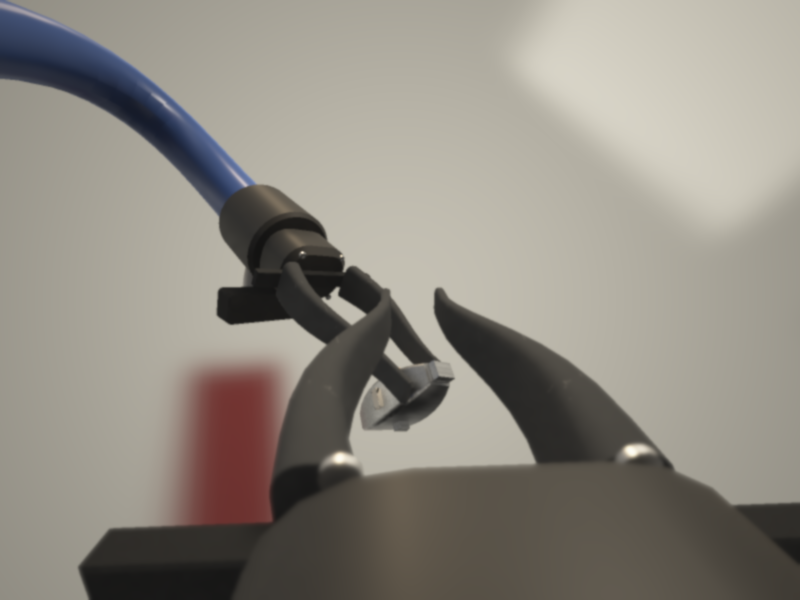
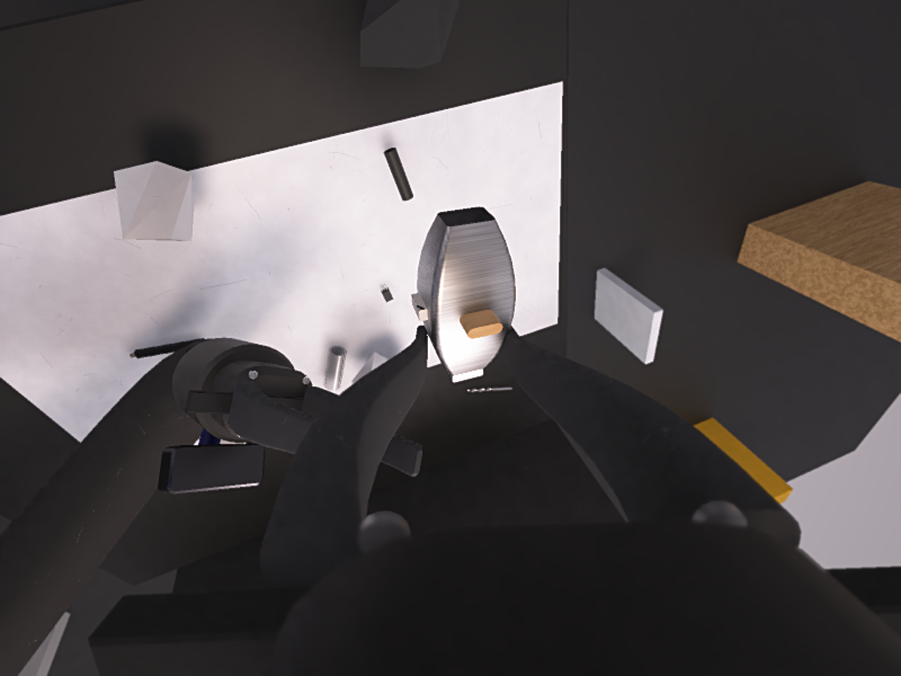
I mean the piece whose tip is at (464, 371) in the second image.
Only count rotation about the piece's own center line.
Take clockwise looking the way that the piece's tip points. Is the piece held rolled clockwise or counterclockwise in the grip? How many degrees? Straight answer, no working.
Counterclockwise, 16.0 deg
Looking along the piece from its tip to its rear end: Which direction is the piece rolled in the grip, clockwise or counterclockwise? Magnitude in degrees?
Clockwise, 16.0 deg
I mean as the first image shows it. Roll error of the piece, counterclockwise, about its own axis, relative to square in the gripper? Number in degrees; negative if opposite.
-16.0
